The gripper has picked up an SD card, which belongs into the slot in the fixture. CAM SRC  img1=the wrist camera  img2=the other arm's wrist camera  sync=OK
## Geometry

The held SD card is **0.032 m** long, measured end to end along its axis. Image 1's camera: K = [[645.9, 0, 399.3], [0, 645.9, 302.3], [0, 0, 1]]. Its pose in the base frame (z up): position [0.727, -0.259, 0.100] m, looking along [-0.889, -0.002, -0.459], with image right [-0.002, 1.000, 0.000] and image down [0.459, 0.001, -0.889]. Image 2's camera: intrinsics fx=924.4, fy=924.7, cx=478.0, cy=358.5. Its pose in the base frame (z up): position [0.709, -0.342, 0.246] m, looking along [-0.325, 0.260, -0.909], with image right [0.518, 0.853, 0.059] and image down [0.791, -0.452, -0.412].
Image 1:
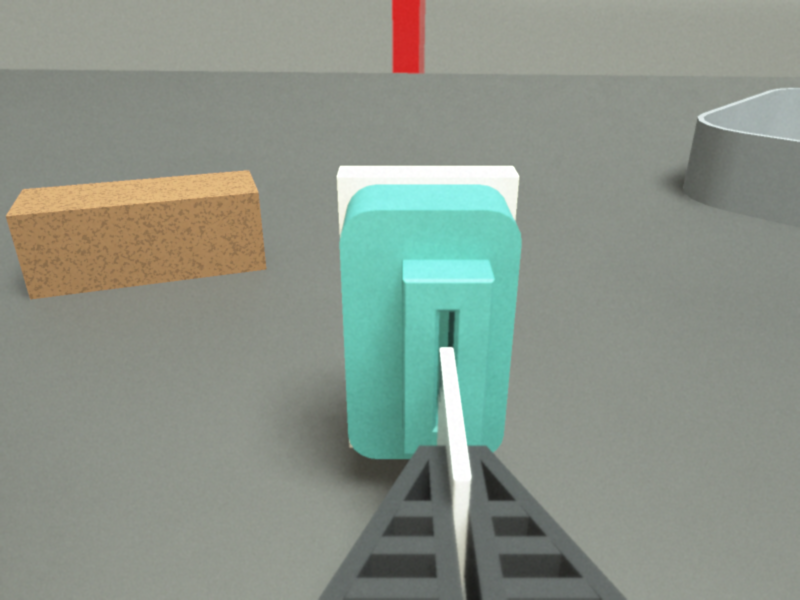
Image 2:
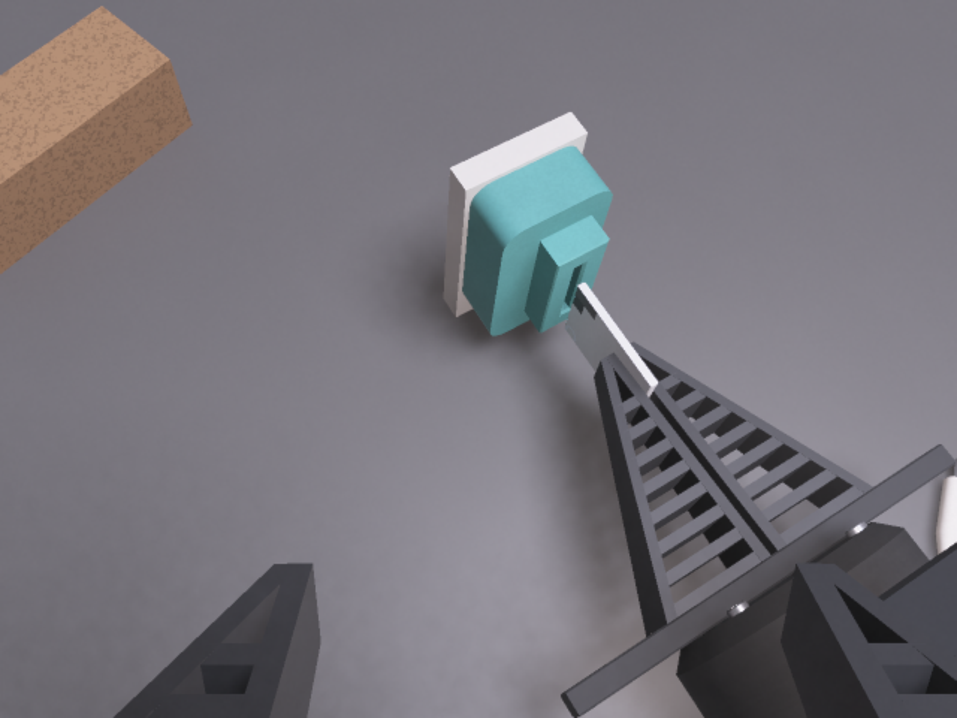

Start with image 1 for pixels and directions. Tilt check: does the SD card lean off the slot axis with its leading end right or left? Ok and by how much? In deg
0.0°
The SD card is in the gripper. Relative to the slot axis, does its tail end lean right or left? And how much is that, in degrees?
0.0°
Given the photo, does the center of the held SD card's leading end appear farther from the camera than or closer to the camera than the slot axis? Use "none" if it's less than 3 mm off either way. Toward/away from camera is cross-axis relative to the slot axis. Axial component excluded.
Farther
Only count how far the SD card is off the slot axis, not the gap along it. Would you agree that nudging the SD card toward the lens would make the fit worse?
No
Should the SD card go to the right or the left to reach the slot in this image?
The right
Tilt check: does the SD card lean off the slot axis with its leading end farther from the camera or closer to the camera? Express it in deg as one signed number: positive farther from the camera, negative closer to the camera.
0.0
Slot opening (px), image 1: (445, 373)
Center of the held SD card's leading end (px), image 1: (444, 404)
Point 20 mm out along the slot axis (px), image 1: (453, 447)
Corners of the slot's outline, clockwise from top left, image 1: (439, 313), (455, 313), (450, 428), (435, 428)
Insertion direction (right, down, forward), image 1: [0.00, -0.46, 0.89]
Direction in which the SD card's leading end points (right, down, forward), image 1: [0.00, -0.46, 0.89]
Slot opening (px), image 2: (573, 289)
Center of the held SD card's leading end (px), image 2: (573, 305)
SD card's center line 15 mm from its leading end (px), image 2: (605, 350)
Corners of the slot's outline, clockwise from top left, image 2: (576, 268), (585, 263), (570, 309), (562, 313)
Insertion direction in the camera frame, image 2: [-0.52, -0.79, 0.32]
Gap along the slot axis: 2.1 mm
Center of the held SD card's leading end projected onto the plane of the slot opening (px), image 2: (569, 299)
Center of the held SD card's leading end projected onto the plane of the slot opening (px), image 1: (443, 397)
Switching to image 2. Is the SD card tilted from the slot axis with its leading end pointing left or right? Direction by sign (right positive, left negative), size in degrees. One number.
0.0
